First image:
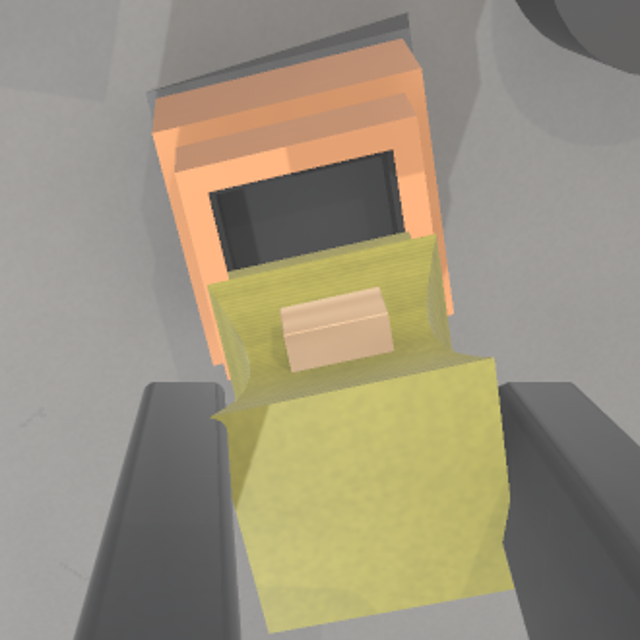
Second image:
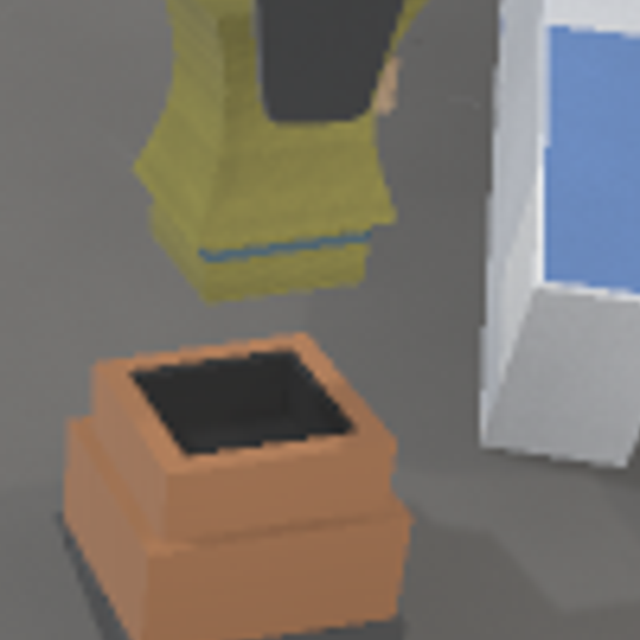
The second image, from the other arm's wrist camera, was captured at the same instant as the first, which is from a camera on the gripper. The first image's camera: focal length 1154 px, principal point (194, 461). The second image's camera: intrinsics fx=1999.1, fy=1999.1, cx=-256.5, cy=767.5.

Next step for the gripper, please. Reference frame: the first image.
It's lined up and straight, so slide it straight in.
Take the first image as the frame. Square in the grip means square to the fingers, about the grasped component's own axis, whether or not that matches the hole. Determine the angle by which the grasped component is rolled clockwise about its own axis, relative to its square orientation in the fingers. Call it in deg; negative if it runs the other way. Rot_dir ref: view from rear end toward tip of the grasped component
-14
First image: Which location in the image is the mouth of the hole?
(316, 256)
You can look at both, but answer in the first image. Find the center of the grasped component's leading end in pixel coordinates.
(332, 328)
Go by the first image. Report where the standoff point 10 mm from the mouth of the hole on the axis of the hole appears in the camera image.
(325, 298)
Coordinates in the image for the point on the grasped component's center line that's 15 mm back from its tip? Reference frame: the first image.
(351, 411)
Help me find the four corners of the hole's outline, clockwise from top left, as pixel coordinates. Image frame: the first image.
(215, 197), (387, 157), (411, 313), (251, 347)
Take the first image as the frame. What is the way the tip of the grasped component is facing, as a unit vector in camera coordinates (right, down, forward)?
[0.00, -0.54, 0.84]
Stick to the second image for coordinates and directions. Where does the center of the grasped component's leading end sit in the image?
(252, 260)
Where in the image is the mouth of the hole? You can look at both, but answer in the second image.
(240, 400)
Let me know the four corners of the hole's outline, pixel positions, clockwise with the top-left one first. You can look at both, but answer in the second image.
(134, 372), (288, 351), (351, 429), (188, 453)
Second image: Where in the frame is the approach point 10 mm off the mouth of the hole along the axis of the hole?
(249, 312)
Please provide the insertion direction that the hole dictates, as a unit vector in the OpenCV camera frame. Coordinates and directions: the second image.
[0.06, 0.77, 0.64]
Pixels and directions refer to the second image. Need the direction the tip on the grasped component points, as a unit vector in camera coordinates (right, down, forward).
[0.06, 0.77, 0.64]
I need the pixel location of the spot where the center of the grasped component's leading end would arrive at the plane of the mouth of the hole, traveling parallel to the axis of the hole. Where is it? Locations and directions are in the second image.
(237, 400)
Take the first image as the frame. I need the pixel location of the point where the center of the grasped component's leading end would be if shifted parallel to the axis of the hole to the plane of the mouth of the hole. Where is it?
(316, 259)
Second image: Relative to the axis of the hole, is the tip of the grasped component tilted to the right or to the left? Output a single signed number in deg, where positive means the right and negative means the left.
0
